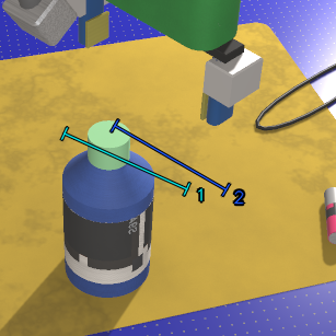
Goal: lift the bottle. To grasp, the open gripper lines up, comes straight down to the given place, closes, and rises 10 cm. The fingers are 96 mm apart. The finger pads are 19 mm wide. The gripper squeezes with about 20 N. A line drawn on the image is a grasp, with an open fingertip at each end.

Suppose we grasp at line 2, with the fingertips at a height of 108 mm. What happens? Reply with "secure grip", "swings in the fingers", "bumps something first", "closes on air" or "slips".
closes on air
